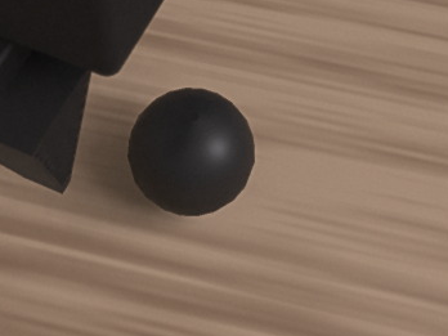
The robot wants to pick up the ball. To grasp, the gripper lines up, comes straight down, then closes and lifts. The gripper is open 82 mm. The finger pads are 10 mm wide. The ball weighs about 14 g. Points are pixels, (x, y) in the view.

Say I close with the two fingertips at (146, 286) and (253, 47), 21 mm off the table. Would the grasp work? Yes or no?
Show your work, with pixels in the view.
Way in: clear.
The fingers overlap it by 14 mm from their tips.
Width at the pads: 34 mm
Once gripped, the pads press on it about 10° from head-on.
Weight: about 14 g
Center of mass: (191, 152), 4 mm horizontally from the middle of where it's gripped
The pads can hold that.
Answer: Yes
